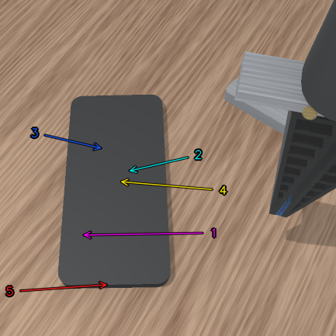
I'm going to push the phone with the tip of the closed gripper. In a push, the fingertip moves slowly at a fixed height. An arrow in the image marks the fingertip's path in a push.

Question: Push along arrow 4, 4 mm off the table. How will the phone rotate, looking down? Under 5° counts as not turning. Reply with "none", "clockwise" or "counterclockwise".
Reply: none
